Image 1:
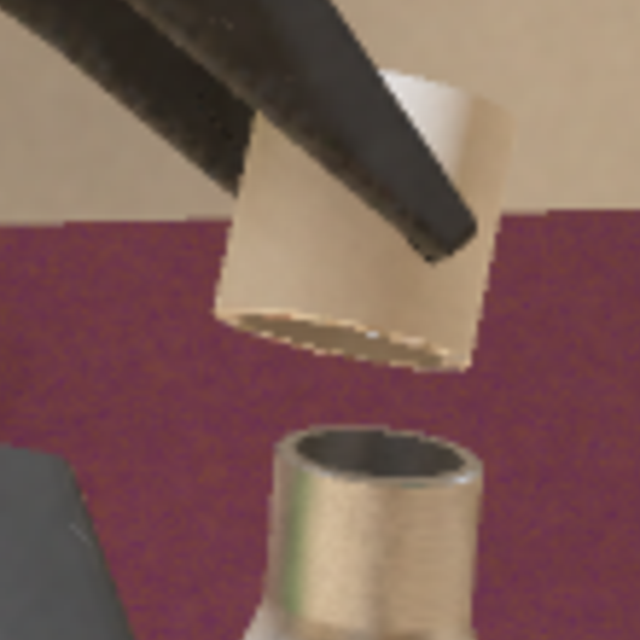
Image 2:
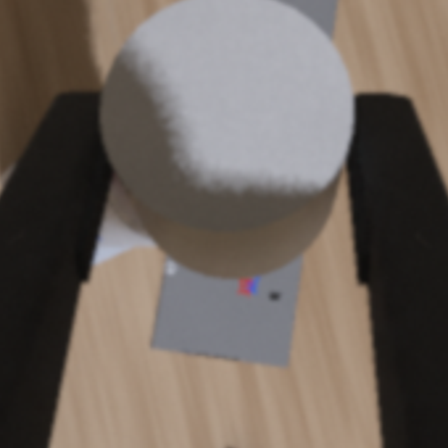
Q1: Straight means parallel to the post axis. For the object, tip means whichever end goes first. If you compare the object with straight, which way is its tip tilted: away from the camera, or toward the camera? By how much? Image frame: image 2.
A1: Away from the camera, 14 degrees

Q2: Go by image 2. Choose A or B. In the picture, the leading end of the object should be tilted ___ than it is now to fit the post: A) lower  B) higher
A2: B

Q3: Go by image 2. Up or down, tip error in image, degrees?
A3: Down 17°

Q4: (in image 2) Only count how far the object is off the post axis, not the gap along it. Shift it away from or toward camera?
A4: Away

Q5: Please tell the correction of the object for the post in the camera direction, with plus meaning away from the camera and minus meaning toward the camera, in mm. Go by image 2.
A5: +3.2 mm

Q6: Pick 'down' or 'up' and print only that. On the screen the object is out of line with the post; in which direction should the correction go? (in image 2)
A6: up
